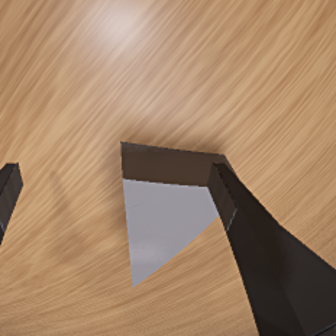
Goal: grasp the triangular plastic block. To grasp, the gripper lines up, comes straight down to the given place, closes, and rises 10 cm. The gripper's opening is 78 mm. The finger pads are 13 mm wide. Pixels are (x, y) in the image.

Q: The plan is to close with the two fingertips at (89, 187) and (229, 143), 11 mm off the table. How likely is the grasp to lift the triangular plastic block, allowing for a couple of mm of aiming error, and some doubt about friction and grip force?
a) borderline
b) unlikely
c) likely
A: a
